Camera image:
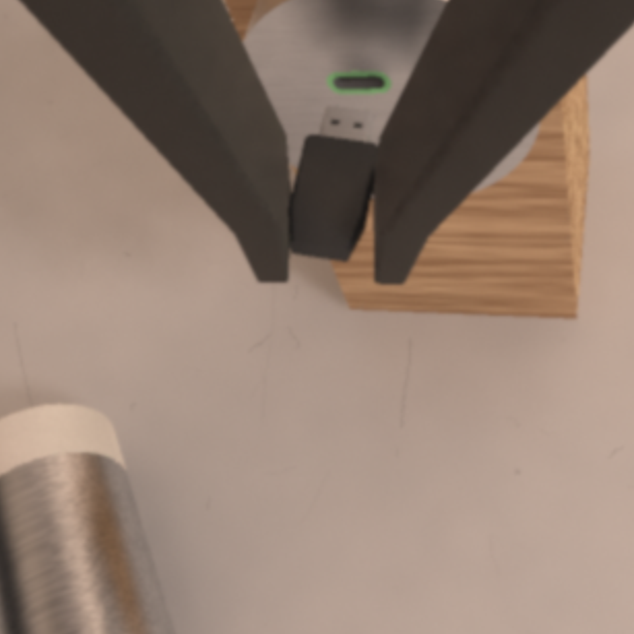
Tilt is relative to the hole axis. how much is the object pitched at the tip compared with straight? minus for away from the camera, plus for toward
+3°
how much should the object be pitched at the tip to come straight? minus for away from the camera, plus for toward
-3°
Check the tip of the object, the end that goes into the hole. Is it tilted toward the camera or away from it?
Toward the camera
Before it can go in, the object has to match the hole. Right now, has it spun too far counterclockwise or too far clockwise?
clockwise
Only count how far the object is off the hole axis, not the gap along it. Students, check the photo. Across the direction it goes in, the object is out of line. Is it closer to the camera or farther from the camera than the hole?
Farther
